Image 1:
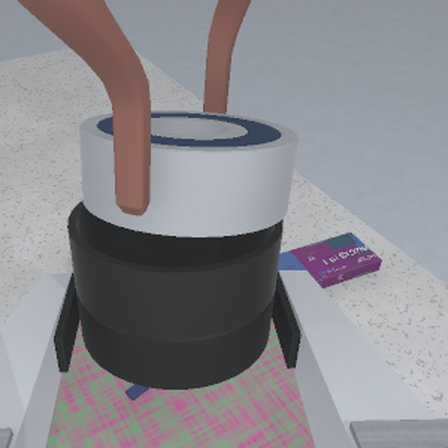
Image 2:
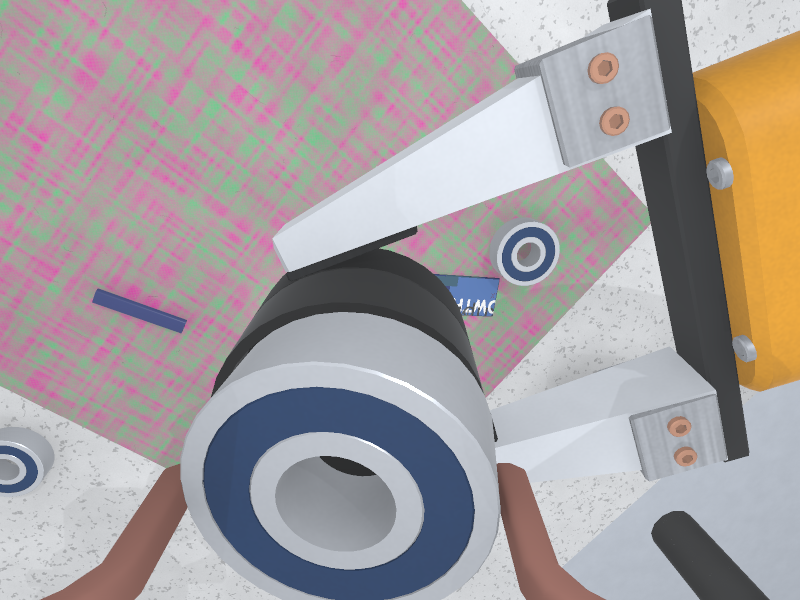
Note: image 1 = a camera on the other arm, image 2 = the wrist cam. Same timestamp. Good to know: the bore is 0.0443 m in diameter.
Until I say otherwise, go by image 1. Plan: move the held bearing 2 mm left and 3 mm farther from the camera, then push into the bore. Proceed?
Not yet. Tilt the held bearing's back end 3° left and 6° closer to the camera, pivoting on its leading end. Then make that move, and push it straight in.
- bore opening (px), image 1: (175, 215)
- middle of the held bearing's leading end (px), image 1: (185, 198)
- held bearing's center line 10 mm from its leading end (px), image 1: (187, 151)
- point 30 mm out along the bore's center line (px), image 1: (175, 73)
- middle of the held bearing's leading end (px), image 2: (357, 435)
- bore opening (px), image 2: (349, 429)
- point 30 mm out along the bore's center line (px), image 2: (325, 590)
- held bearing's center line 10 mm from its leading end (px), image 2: (343, 479)
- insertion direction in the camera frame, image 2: [0.00, -0.38, 0.92]
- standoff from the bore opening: 5 mm
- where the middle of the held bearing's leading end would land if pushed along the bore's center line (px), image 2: (359, 415)
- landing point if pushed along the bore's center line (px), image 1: (185, 221)

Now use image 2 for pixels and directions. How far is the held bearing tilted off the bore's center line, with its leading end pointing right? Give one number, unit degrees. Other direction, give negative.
7

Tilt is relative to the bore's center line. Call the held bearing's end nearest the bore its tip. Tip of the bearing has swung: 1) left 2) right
2
